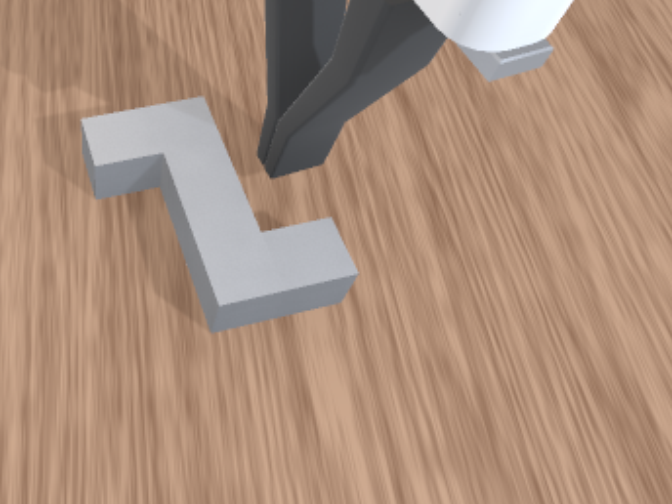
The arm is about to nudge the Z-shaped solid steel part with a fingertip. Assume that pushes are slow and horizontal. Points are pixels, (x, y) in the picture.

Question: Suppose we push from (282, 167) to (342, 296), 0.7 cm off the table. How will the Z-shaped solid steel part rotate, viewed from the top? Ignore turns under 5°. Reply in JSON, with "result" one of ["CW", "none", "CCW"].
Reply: {"result": "CW"}
